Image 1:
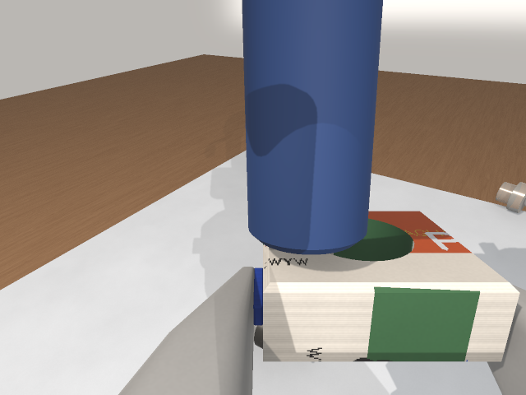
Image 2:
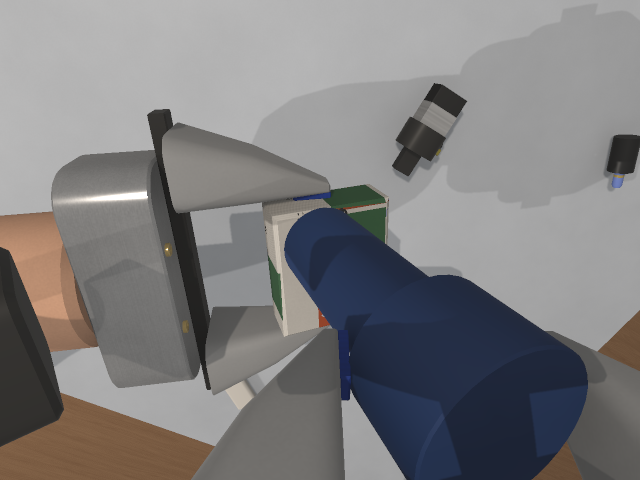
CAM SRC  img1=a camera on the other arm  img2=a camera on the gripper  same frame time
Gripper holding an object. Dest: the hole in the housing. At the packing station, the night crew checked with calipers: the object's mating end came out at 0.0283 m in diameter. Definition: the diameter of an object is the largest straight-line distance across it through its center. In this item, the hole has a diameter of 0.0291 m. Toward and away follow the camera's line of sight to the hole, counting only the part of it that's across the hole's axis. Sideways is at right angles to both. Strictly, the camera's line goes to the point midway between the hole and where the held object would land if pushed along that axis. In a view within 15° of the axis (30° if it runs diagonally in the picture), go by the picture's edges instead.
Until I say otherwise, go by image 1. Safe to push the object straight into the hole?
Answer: Not yet. Swing the object's tail end 2 deg nearer to the camera, pivoting on its tip. Move the object 0.0130 m to the right and 0.0131 m further from the camera. Then guide it straight in.
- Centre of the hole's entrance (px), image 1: [357, 235]
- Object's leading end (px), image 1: [306, 233]
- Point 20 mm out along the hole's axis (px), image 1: [364, 164]
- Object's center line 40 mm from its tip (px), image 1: [309, 58]
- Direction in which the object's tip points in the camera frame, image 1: [0.02, 0.96, 0.26]
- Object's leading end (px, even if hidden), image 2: [319, 242]
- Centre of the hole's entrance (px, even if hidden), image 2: [341, 268]
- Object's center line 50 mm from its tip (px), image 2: [390, 316]
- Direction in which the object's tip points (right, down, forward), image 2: [-0.37, -0.37, 0.85]
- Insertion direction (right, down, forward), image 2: [-0.32, -0.40, 0.86]
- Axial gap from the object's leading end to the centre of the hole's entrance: 0.0050 m
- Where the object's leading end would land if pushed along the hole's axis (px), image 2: [315, 237]
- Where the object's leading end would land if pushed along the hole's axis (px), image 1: [305, 252]
